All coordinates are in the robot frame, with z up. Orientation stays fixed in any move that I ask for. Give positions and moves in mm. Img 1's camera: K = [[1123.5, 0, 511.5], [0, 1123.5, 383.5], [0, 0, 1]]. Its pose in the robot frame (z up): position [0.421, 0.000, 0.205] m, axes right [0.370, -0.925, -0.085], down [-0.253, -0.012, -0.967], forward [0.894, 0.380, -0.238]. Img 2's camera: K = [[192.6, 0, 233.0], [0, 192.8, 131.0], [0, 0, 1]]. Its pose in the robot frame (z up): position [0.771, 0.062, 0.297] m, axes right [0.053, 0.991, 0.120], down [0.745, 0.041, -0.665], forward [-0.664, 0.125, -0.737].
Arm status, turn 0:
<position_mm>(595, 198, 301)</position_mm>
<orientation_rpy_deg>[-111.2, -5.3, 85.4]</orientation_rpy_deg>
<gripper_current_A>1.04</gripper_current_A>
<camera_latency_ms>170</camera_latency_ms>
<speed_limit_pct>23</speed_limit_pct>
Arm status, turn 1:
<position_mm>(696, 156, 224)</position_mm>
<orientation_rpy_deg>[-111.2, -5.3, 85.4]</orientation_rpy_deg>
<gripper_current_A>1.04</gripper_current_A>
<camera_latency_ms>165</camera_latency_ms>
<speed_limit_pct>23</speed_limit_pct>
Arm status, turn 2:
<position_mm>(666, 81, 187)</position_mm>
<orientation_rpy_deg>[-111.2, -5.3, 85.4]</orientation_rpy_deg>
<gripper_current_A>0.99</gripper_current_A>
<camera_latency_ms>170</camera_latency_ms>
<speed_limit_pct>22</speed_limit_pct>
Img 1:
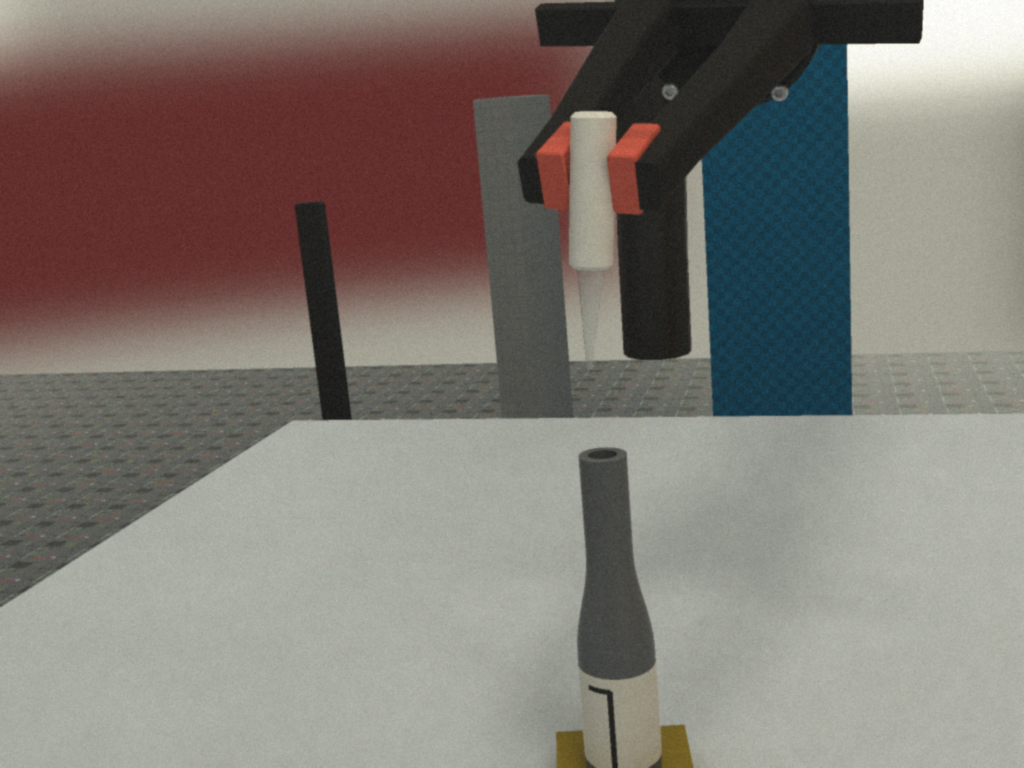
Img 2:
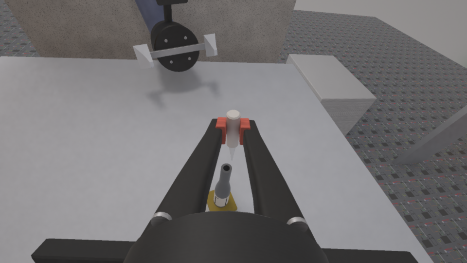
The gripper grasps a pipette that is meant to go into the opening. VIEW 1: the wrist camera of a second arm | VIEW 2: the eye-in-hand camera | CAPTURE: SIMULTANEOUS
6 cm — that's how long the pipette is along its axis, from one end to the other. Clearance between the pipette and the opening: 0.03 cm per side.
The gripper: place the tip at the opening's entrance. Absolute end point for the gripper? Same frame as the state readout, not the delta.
(662, 78, 166)

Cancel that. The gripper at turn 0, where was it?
(595, 198, 301)
